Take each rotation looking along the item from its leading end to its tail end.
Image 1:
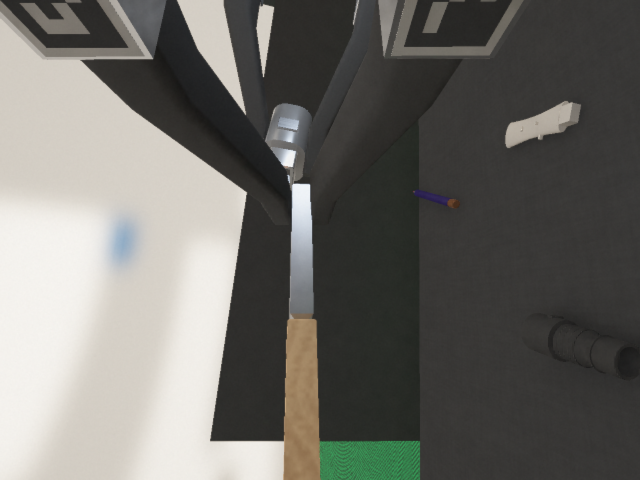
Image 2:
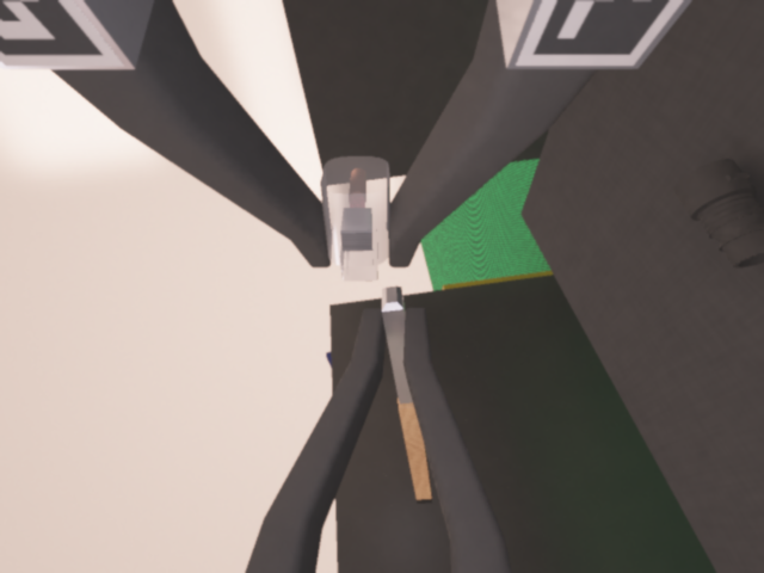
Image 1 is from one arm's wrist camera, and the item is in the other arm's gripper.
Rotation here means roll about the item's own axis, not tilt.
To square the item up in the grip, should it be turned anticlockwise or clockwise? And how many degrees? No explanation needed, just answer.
Anticlockwise, 1 degree
